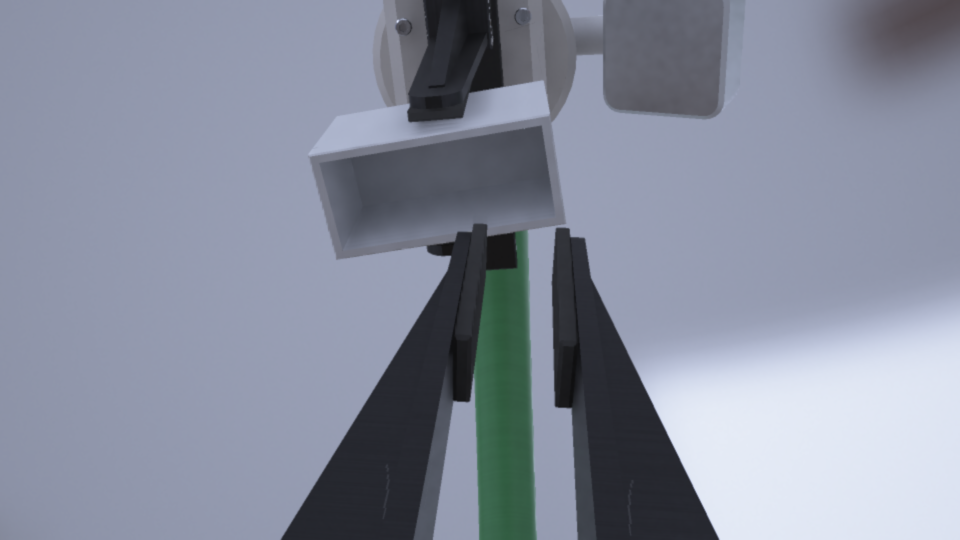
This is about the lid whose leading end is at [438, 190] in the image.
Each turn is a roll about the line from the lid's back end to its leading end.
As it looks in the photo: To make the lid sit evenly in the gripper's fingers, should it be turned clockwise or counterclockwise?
Clockwise

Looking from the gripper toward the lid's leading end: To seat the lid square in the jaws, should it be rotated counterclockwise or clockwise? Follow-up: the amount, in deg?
Counterclockwise, 5 deg

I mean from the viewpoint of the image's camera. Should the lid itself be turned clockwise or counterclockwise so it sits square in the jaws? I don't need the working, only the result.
Clockwise
